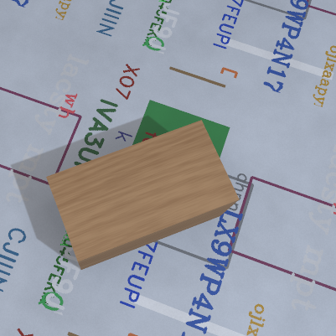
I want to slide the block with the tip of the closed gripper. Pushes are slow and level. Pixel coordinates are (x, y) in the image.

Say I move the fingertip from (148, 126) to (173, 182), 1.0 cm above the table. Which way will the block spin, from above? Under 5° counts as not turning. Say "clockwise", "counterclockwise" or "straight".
clockwise
